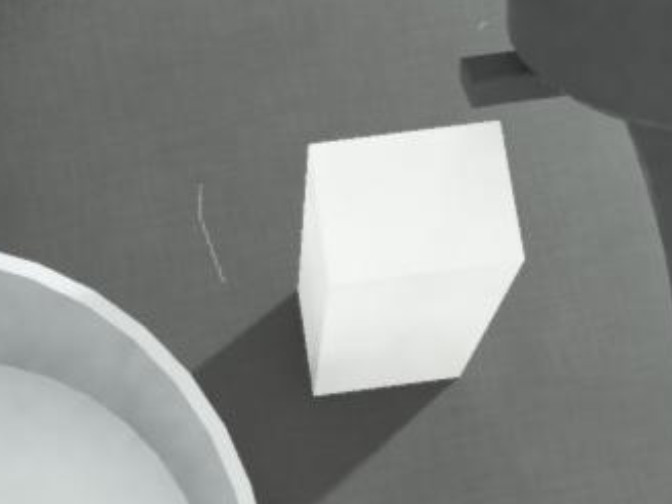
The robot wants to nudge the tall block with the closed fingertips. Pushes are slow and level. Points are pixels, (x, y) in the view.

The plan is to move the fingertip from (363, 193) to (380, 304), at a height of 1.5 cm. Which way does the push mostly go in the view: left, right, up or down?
down

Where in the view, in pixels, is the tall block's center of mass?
(394, 276)

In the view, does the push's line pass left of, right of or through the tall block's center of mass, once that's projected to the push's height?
Through it

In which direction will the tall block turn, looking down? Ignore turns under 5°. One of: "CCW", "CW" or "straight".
straight
